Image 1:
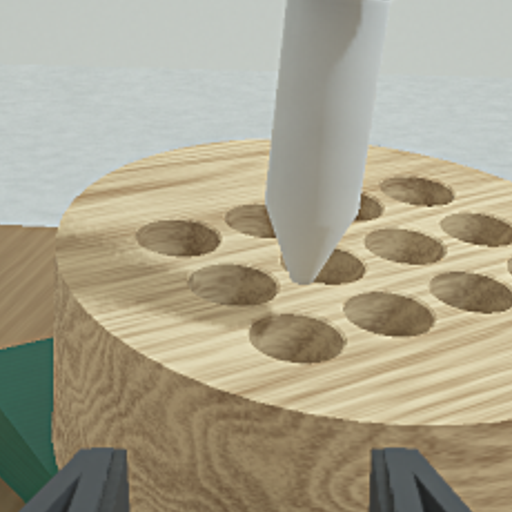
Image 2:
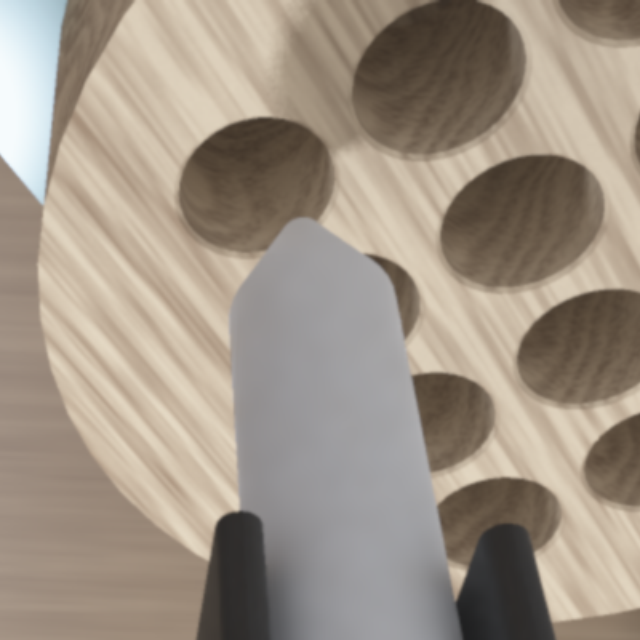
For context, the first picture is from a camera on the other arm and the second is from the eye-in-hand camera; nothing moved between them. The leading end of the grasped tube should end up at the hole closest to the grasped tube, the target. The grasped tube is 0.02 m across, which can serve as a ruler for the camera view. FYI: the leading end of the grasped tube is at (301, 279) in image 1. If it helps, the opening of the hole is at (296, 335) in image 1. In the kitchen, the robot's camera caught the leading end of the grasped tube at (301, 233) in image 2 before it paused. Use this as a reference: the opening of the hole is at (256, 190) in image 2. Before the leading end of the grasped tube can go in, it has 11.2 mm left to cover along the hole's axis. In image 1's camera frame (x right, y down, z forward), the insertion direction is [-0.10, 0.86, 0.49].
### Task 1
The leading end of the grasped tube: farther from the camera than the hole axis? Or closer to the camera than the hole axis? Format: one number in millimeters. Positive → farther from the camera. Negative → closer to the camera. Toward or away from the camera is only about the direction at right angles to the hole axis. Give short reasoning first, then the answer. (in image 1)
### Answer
Image 1: tip at (301, 279), hole at (296, 335)
Image 2: tip at (301, 233), hole at (256, 190)
Let g be the gap along the axis, d the offset away from image 1's camera, and s the offset to the right in image 1
s ≈ -0.5 mm
In image 1 it looks 12.3 mm out along the axis: 0.86 g + 0.51 d = 12.3
In image 2 it looks 5.2 mm across the axis (right is positive): 0.97 d - 0.23 s = 5.2
Solving: g = 11.2 mm, d = 5.2 mm
Final answer: 5.2
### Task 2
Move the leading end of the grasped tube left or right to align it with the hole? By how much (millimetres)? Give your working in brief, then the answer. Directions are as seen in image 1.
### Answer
Tip at (301, 279), hole at (296, 335)
Gap along the axis ≈ 11.2 mm
Pushed straight in, it lands at (295, 323)
Its miss has a component of 2.1 px left
Scale that way ≈ 4.52 px/mm
Offset = 2.1 / 4.52 = 0.5 mm
Final answer: Right, 0.5 mm
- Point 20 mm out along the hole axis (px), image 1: (307, 255)
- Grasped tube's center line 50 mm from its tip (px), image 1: (330, 58)
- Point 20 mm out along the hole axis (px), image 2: (263, 273)
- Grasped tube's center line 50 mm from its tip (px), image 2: (333, 491)
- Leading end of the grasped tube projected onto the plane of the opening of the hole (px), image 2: (295, 188)
